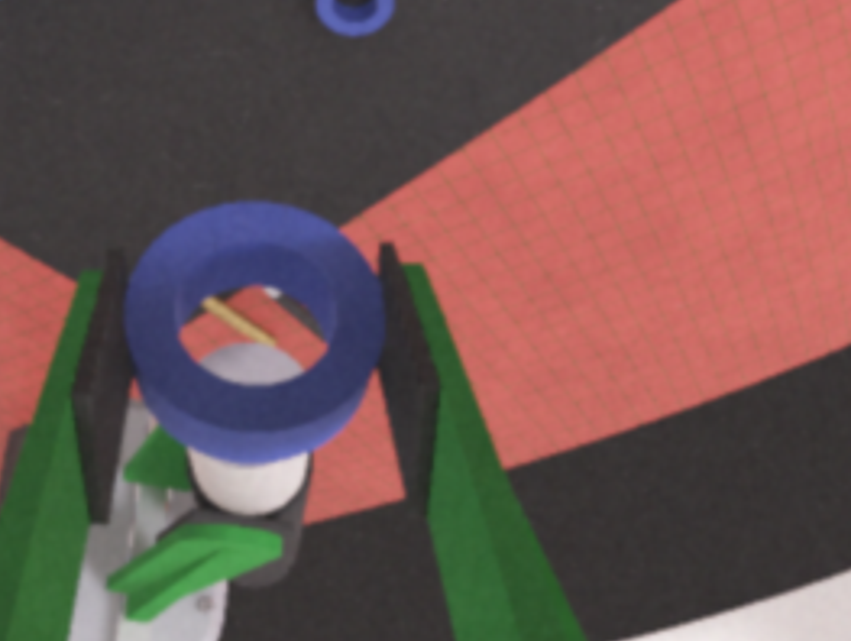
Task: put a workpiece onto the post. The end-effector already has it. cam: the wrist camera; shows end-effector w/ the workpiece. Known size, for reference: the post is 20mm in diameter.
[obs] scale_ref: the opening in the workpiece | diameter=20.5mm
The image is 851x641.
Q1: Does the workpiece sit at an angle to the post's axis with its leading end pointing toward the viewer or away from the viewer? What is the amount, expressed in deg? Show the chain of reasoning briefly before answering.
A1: If it were straight, the workpiece would be seen about 21° from end-on
It's seen about 26° from end-on
Its back end leans 26 - 21 = 5° away from the viewer, so its leading end points toward the viewer
Final answer: Toward, 5 degrees
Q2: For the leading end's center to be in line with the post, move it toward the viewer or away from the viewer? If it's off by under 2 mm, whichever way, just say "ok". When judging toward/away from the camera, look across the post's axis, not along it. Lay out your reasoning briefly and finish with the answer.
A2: Leading end at [252, 351], post at [246, 404]
Gap along the axis ≈ 13.3 mm
Pushed straight on, it lands at [253, 383]
Its miss has a component of 21.2 px away from the viewer
Scale that way ≈ 6.31 px/mm
Offset = 21.2 / 6.31 = 3.4 mm
Final answer: Toward
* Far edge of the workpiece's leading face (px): [247, 248]
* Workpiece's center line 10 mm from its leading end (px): [255, 317]
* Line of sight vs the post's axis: 18 degrees
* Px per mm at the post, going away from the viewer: 6.4
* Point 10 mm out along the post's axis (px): [245, 382]
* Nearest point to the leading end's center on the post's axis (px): [245, 374]
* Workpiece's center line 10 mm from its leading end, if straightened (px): [251, 322]
